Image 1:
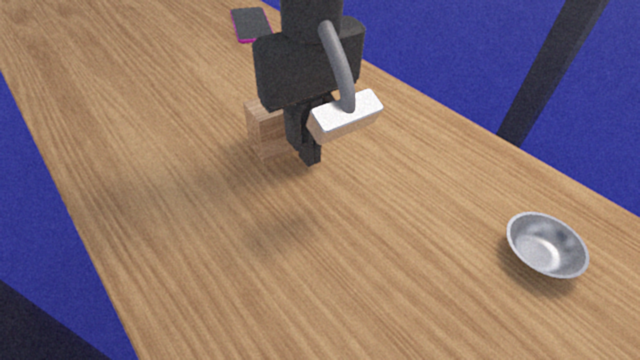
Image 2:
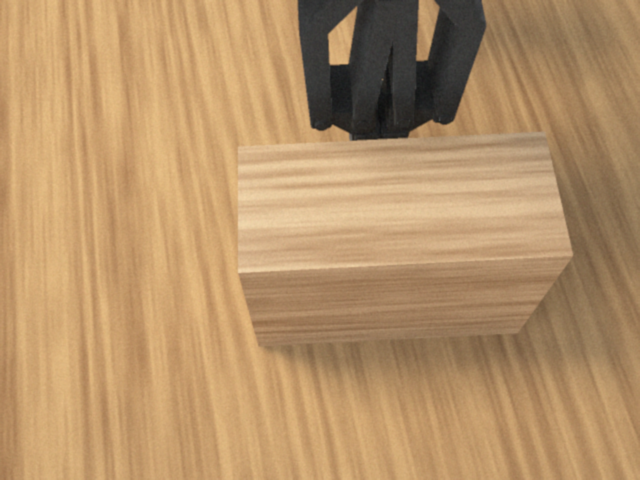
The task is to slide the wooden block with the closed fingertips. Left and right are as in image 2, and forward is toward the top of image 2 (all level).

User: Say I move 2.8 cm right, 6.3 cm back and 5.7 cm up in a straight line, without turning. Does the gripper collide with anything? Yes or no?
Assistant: Yes
